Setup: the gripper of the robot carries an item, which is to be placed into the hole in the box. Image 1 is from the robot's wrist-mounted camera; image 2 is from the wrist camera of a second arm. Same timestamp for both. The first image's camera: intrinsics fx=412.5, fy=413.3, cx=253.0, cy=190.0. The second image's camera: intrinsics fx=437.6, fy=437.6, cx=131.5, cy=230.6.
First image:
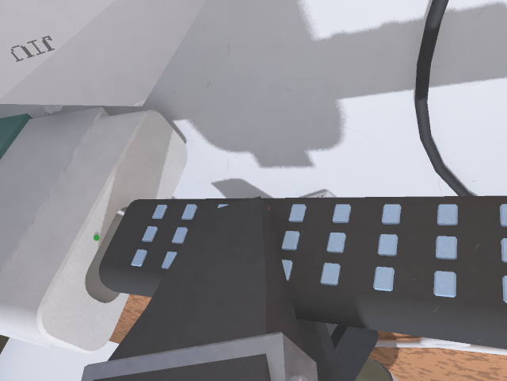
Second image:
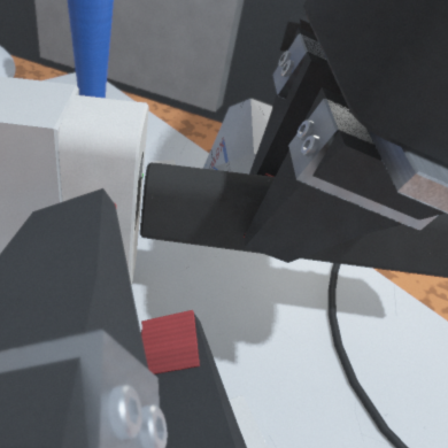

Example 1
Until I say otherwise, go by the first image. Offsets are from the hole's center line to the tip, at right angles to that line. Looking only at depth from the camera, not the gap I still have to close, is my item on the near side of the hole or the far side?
It's on the far side.

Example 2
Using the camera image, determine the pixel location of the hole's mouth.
[118, 253]

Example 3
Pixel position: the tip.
[127, 244]

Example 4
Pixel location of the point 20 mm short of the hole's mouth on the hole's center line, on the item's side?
[162, 257]

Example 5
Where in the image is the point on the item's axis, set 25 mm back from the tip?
[184, 247]

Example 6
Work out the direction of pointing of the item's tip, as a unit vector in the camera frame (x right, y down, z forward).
[-0.87, 0.02, 0.49]

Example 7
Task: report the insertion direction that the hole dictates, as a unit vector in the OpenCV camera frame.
[-0.87, 0.02, 0.49]

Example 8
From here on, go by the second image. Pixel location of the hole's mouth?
[138, 192]

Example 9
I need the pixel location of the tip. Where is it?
[143, 201]

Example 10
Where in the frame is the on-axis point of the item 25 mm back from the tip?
[206, 209]

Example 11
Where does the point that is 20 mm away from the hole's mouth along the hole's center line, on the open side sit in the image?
[190, 199]

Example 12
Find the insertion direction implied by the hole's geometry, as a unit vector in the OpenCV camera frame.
[-0.99, -0.13, 0.07]

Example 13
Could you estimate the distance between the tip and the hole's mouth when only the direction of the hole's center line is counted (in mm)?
2.0 mm

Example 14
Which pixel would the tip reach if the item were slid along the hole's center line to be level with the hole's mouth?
[138, 200]

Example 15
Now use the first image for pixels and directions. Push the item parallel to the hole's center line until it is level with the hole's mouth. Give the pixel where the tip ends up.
[123, 243]
